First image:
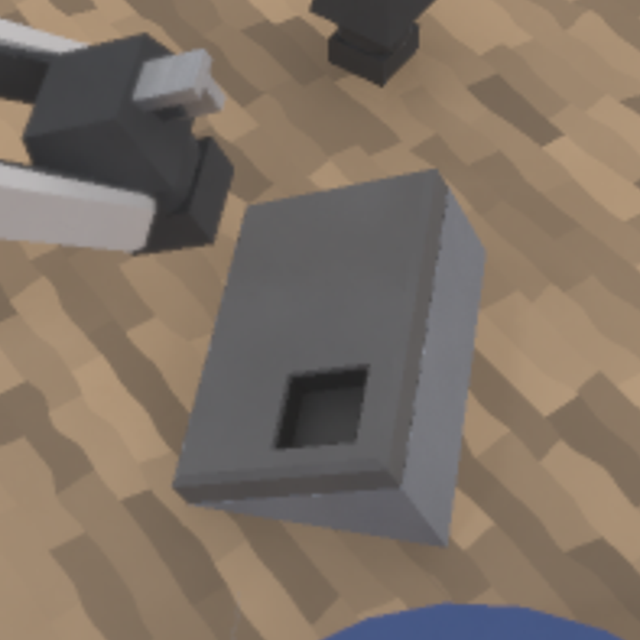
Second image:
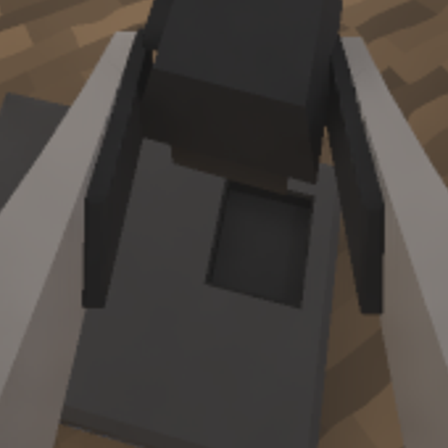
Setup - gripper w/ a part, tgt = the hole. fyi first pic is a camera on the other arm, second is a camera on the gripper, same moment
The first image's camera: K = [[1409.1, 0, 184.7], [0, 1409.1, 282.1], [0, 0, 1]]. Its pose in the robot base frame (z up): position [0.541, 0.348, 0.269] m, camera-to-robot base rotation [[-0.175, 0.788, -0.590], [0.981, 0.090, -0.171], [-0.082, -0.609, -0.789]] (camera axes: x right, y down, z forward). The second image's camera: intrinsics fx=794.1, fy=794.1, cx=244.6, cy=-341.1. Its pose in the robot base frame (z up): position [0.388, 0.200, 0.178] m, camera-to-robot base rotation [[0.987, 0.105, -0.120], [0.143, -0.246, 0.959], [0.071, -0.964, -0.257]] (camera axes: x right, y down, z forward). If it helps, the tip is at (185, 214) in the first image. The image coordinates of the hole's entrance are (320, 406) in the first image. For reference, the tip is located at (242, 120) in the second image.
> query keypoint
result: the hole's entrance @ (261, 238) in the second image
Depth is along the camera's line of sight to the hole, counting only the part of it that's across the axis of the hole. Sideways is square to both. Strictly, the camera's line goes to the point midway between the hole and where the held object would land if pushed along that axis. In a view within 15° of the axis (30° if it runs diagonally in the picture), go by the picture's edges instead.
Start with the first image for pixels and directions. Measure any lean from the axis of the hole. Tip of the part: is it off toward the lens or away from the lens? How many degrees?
Away from the lens, 2°
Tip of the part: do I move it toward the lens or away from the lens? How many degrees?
Toward the lens, 2°
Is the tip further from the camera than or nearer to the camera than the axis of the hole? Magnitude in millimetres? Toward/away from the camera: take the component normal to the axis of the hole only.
Further, 2.0 mm
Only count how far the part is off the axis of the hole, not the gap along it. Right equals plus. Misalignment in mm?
2.1 mm
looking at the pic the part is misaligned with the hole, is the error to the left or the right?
to the right
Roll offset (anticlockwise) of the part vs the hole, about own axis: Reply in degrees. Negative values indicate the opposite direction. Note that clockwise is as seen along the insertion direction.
-2
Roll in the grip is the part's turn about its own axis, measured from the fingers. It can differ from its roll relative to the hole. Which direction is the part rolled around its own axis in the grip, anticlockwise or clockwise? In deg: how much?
Clockwise, 13°
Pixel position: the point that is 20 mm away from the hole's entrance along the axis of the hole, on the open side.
(276, 350)
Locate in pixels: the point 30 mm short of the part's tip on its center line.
(98, 103)
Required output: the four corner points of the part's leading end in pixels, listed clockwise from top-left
(158, 186), (234, 172), (214, 244), (135, 256)
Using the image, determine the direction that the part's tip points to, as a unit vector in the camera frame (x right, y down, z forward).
[0.48, 0.58, 0.65]
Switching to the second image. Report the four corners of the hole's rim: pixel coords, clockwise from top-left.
(228, 179), (311, 198), (298, 304), (208, 281)
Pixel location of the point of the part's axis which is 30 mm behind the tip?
(244, 29)
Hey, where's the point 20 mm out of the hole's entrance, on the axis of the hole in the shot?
(261, 206)
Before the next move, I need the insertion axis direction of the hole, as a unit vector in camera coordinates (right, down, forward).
[0.02, 0.77, 0.64]
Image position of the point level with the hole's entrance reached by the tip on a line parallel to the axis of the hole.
(248, 233)
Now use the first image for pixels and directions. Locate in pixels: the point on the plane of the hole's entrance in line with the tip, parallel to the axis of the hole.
(324, 394)
